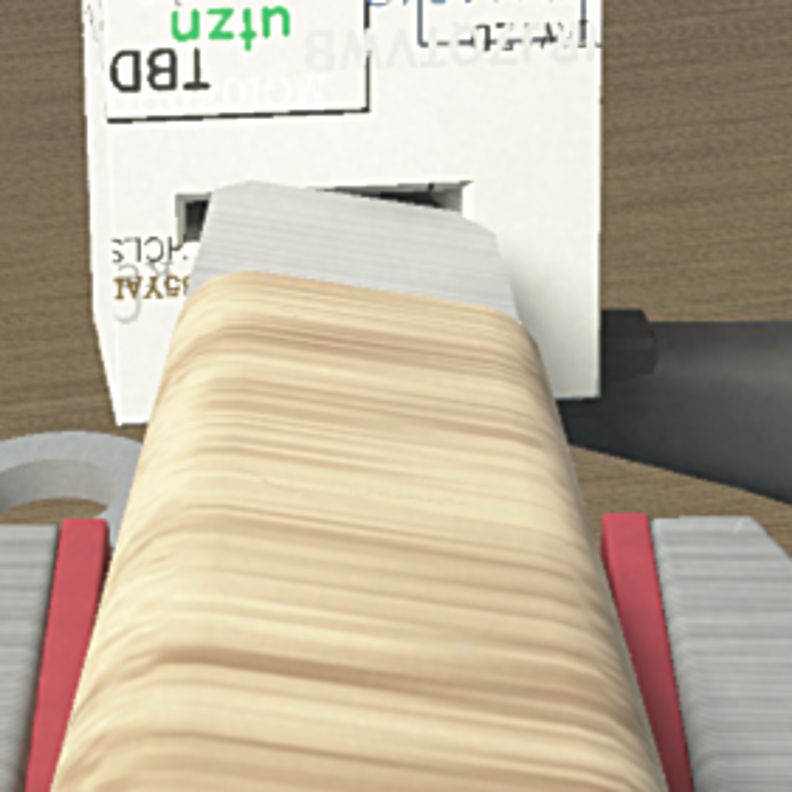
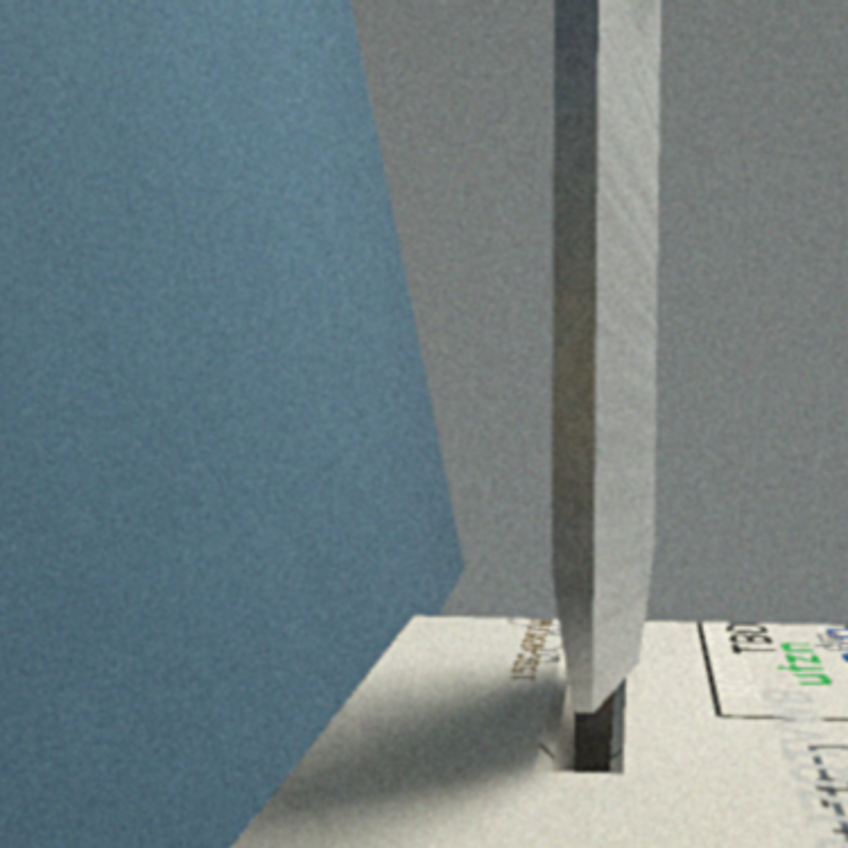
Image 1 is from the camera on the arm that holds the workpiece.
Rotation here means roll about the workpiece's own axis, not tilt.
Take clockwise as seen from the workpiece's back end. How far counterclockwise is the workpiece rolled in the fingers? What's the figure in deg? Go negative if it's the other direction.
-10
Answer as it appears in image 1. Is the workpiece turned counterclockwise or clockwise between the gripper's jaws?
Clockwise
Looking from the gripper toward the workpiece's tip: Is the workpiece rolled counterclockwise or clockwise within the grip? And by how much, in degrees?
Clockwise, 10°
